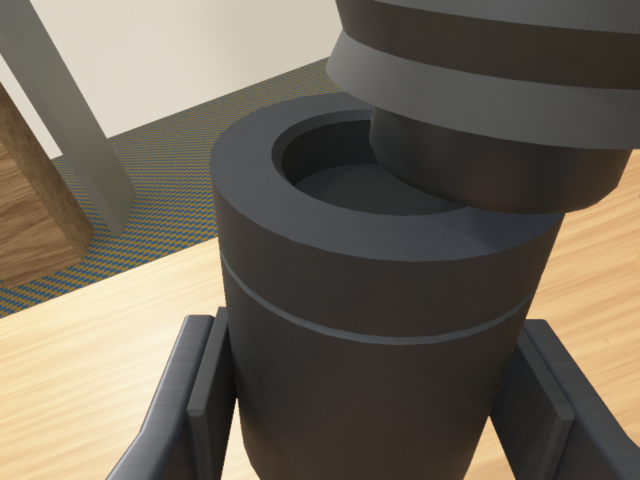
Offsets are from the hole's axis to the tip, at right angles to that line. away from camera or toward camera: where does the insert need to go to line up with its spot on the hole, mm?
away from camera, 3.8 mm

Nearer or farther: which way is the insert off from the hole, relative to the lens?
Nearer

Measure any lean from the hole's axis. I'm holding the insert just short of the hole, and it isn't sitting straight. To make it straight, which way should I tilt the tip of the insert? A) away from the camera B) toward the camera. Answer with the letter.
A

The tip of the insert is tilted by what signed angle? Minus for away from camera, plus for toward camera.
+4°

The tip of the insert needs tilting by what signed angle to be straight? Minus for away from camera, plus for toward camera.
-4°

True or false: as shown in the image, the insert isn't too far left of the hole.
True

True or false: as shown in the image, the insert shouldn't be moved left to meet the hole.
False
